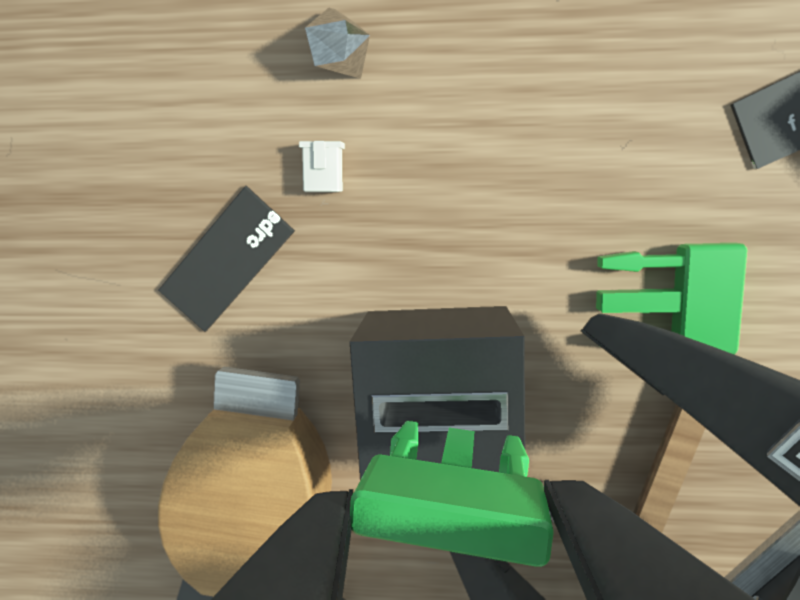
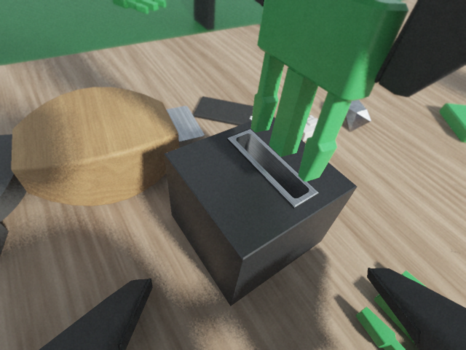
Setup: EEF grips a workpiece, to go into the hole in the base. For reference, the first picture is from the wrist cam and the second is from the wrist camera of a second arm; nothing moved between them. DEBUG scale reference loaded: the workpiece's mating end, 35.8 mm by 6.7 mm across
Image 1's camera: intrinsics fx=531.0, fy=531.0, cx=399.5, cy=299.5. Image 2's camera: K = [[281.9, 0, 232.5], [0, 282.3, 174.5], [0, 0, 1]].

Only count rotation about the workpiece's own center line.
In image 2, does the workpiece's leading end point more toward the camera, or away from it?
away
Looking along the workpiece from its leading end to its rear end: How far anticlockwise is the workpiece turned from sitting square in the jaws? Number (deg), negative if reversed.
8
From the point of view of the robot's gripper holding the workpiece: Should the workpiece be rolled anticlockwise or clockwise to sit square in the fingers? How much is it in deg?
anticlockwise, 8 degrees
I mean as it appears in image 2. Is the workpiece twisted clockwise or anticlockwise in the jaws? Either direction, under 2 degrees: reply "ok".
clockwise
